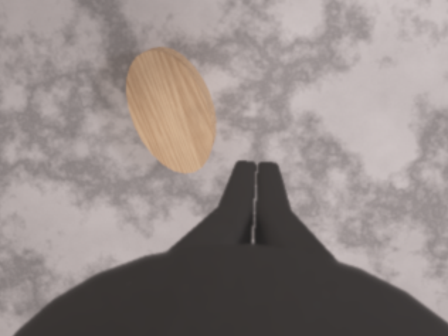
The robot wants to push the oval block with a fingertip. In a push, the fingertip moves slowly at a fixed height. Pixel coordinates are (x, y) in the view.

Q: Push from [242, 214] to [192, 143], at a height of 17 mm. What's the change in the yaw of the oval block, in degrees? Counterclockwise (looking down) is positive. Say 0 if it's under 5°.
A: 0

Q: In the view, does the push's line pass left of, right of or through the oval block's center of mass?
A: Through it

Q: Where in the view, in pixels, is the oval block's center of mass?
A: [173, 108]

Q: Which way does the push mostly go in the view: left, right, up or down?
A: up
